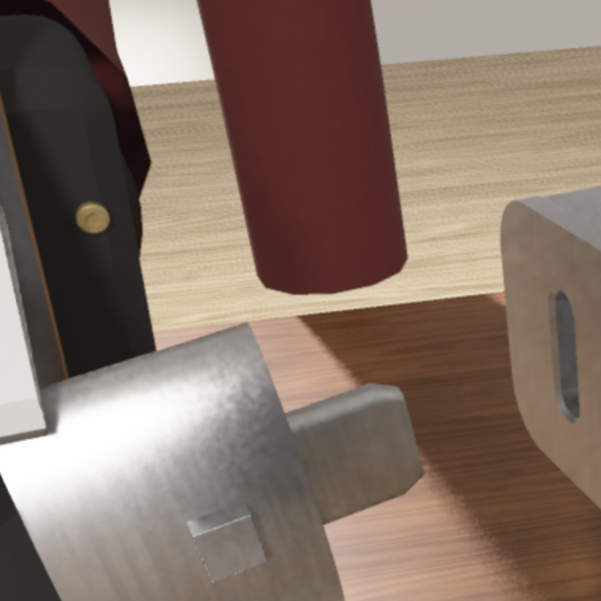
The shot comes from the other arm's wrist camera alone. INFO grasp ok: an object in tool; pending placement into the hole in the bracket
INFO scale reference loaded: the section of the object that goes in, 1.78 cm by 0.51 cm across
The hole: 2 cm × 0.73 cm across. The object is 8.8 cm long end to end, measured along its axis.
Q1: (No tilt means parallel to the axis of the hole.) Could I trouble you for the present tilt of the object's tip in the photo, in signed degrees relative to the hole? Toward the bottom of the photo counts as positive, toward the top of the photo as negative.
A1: -5°
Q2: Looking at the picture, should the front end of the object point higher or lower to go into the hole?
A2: lower
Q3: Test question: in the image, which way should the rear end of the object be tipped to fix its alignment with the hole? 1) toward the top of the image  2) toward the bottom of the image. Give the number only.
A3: 1
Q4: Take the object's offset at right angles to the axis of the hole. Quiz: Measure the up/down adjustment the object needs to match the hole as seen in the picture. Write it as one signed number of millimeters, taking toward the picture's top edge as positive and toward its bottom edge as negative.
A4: +4.9 mm
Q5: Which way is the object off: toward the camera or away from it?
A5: Away from the camera, 2.2 mm.
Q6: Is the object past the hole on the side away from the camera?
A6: Yes
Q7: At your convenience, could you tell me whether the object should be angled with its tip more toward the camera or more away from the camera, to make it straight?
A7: Away
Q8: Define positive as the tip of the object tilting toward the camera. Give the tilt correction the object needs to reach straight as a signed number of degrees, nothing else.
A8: -3
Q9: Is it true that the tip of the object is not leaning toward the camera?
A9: No
